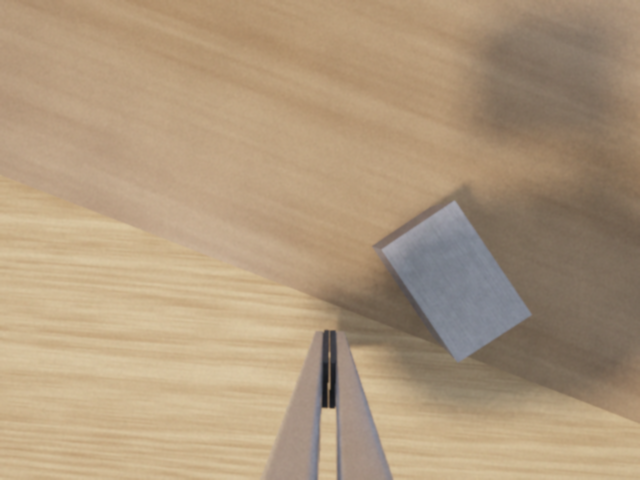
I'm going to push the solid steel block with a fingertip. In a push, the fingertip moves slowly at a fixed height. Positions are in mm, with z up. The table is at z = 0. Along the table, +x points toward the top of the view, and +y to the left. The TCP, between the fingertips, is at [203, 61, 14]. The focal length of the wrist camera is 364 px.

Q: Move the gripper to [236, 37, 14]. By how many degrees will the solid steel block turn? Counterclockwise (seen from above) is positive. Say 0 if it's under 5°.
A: -28

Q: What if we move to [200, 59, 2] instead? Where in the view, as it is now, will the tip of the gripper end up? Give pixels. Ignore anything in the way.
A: [336, 347]

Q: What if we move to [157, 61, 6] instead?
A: [329, 468]
